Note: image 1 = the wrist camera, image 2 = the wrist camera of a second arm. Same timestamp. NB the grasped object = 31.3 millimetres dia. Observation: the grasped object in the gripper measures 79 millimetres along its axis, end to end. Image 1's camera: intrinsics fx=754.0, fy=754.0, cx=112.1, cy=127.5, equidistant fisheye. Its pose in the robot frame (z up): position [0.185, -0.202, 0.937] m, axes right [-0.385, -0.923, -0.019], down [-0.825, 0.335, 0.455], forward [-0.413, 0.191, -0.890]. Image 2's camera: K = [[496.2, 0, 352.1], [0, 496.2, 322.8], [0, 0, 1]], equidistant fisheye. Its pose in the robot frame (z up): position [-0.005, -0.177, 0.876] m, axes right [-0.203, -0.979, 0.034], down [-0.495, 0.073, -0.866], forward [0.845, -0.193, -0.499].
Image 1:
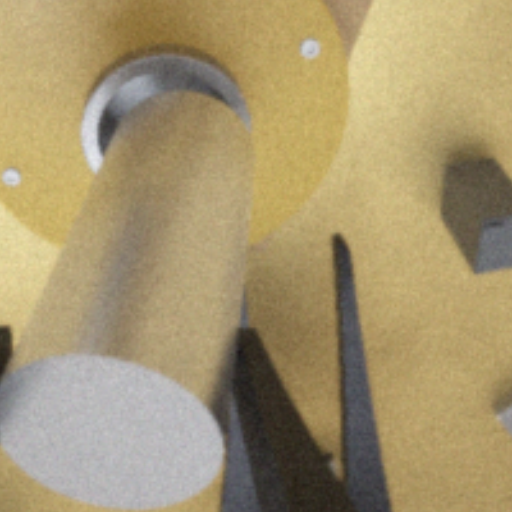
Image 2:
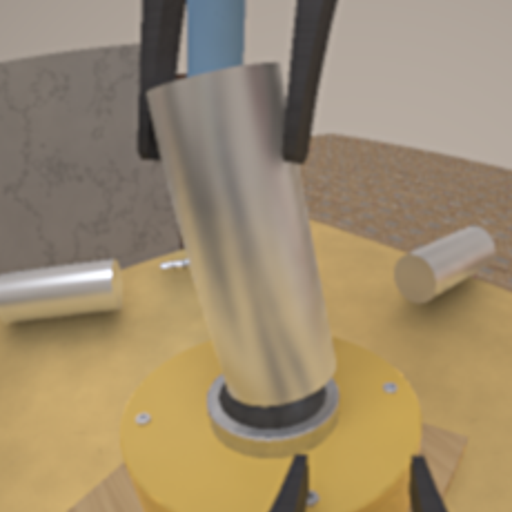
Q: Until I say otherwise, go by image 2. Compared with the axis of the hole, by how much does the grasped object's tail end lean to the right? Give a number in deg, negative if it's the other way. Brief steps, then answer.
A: Tip at [281, 371]
50 mm back along its center line: [238, 195]
If it were straight, that would be at [274, 194]
The difference has a component of 36.5 px to the left
At about 4.23 px/mm, that's 36.5 / 4.23 = 8.6 mm
Its tail end leans asin(8.6 / 50) = 10° that way, so its tip points to the right
=> -10
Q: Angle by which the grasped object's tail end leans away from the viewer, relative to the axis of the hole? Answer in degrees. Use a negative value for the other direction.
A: 4
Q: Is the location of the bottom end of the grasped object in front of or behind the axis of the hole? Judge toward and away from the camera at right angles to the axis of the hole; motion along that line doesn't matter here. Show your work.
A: Image 2: tip at [281, 371], hole at [272, 393]
Image 1: tip at [183, 157], hole at [166, 136]
Let g be the gap along the axis, d the offset away from image 2's camera, and s the offset to the right in image 2
s ≈ 2.9 mm
In image 2 it looks 5.8 mm out along the axis: 0.79 g + 0.61 d - 0.01 s = 5.8
In image 1 it looks 4.9 mm out along the axis: 0.47 g - 0.86 d - 0.21 s = 4.9
Solving: g = 8.7 mm, d = -1.7 mm
=> In front
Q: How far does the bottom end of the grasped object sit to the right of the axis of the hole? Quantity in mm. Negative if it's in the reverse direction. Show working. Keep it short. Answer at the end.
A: Tip at [281, 371], hole at [272, 393]
Gap along the axis ≈ 8.7 mm
Pushed straight in, it lands at [282, 396]
Its miss has a component of 9.9 px to the right
Scale that way ≈ 3.45 px/mm
Offset = 9.9 / 3.45 = 2.9 mm
=> 2.9
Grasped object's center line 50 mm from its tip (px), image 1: [143, 303]
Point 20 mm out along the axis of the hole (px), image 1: [170, 181]
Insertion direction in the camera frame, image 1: [0.02, -0.45, 0.89]
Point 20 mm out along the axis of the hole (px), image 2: [268, 334]
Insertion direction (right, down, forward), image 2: [-0.03, 0.87, 0.50]
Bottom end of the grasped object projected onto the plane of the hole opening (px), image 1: [180, 138]
